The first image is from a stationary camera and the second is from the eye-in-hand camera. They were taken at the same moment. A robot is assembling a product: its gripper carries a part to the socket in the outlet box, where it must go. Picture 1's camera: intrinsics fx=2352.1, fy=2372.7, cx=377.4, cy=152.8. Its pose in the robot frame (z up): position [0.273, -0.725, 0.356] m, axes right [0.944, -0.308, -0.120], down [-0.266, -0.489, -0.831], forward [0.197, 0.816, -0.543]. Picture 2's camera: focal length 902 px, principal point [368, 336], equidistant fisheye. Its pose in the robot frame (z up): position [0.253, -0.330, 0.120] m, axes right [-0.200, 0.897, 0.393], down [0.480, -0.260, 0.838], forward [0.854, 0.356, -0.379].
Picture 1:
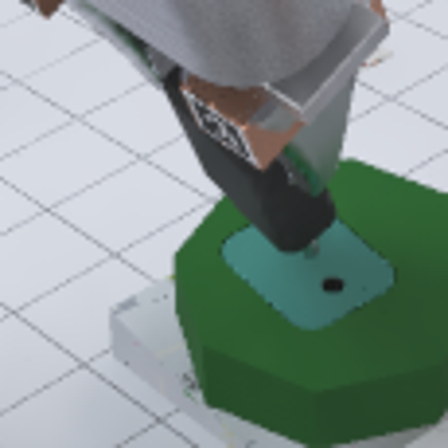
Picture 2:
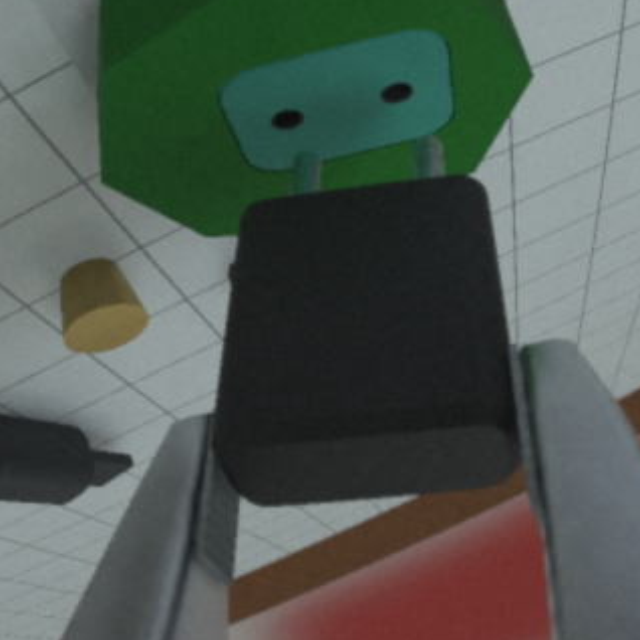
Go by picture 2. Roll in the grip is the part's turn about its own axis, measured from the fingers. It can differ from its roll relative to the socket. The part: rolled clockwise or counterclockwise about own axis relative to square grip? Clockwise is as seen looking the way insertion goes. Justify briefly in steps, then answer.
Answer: Across its tip, its midline runs from [294, 161] to [440, 142]
Square in the fingers, that would run from [298, 170] to [437, 132]
So it's rolled about 10° clockwise
So: clockwise

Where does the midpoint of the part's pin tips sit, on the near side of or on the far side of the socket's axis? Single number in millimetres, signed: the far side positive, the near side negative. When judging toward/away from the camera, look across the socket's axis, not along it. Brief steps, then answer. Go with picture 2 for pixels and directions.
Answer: Picture 2: tip at [366, 151], socket at [342, 106]
Picture 1: tip at [285, 225], socket at [307, 262]
Let g be the gap along the axis, d the offset away from picture 2's camera, and s the offset to the right in picture 2
s ≈ 2.2 mm
In picture 2 it looks 7.8 mm out along the axis: 0.8 g + 0.6 d - 0.01 s = 7.8
In picture 1 it looks -5.1 mm across the axis (right is positive): 0.8 d - 0.6 s = -5.1
Solving: g = 13.3 mm, d = -4.7 mm
So: -4.7

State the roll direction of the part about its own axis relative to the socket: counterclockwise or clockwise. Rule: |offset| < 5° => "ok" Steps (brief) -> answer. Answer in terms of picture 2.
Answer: Across its tip, its midline runs from [294, 161] to [440, 142]
Matched to the socket, that would run from [294, 162] to [440, 142]
So it's rolled about 0°
So: ok

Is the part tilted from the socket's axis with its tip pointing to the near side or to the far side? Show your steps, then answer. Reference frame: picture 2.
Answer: If it were straight, the part would be seen about 56° from end-on
It's seen about 37° from end-on
Its tail end leans 56 - 37 = 19° to the near side, so its tip points to the far side
So: far side

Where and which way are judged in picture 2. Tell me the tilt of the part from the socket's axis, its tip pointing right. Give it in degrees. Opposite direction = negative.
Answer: 8

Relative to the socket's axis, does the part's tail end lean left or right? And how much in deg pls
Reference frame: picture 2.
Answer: 8° left
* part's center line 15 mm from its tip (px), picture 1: [272, 196]
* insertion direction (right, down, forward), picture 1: [-0.01, 0.74, 0.68]
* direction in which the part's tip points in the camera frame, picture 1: [0.17, 0.47, 0.87]
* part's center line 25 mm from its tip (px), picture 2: [367, 262]
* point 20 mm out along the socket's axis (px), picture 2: [365, 205]
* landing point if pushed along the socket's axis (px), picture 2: [351, 86]
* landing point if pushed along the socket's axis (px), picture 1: [286, 266]

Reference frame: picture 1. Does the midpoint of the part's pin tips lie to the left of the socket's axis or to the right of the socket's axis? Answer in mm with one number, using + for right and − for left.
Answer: -5.1

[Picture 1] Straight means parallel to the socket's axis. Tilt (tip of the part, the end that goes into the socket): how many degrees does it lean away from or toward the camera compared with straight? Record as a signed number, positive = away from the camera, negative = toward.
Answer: 19°

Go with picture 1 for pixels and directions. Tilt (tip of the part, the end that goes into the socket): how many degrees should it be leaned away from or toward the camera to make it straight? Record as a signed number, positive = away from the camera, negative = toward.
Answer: -19°
